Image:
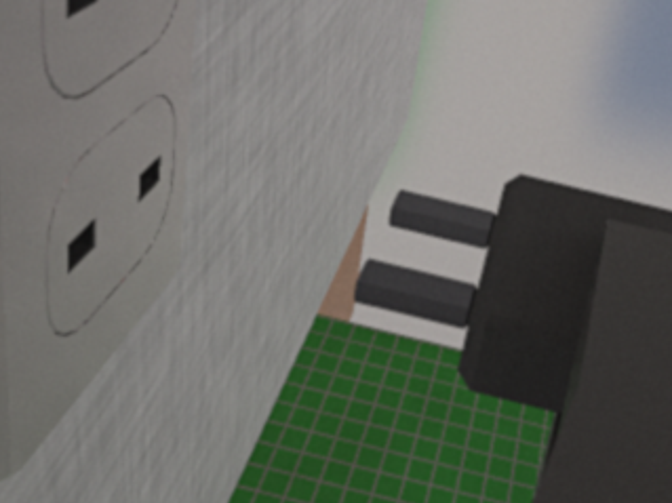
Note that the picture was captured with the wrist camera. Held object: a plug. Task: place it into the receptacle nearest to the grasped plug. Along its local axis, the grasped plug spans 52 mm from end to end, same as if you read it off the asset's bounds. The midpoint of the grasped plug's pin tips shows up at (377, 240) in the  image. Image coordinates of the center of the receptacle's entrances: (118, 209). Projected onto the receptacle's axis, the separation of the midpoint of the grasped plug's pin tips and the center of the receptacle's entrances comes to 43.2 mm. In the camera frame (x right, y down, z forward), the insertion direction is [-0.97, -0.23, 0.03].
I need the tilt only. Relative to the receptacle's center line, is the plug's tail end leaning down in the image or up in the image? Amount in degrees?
0.0 degrees
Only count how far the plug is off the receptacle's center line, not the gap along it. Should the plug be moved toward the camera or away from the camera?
away from the camera
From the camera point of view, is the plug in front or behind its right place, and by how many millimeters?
In front, 1.3 mm
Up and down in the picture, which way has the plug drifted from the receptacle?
Up
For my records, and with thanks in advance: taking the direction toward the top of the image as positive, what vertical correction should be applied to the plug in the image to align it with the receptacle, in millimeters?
-5.1 mm
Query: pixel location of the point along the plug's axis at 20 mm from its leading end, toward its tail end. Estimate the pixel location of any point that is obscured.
(495, 269)
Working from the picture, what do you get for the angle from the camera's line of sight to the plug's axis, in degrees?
82.6
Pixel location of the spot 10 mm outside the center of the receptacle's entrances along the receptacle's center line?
(176, 223)
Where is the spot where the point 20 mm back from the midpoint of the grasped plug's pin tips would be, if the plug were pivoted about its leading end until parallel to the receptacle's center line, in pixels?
(495, 269)
